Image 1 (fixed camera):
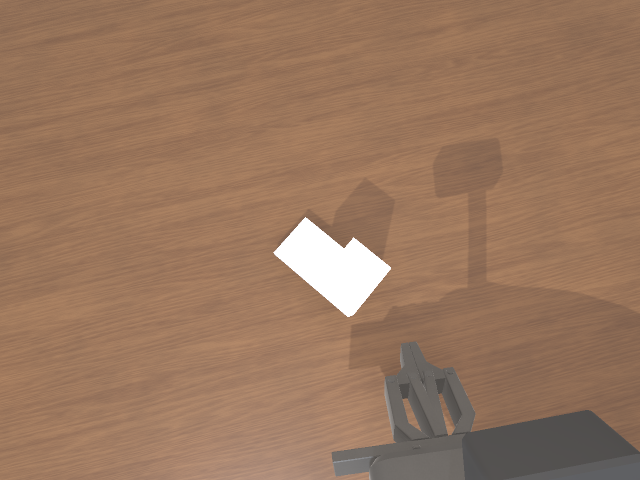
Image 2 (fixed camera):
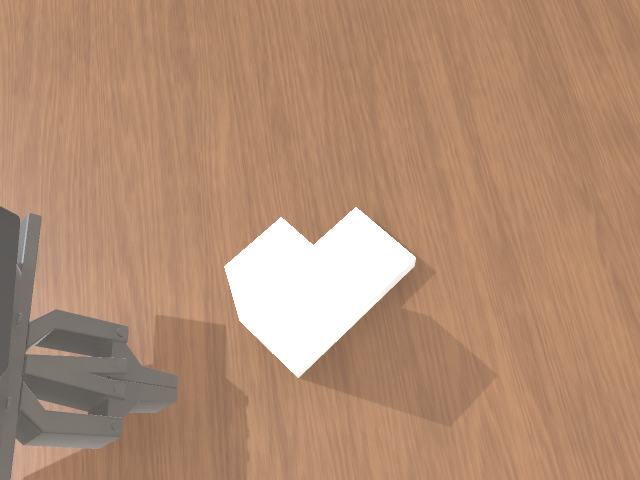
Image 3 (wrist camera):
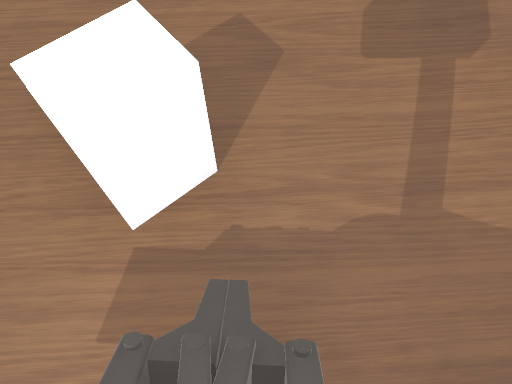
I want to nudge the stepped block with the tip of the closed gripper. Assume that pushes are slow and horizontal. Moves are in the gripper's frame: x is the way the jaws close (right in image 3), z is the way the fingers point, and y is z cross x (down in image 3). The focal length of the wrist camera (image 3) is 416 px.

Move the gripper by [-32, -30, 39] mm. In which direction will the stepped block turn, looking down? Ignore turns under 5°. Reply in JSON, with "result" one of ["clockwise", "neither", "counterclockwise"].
{"result": "neither"}

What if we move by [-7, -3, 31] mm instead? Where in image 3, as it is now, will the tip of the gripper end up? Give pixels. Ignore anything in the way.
[217, 244]

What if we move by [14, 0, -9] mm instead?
[272, 329]

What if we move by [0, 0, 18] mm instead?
[233, 271]
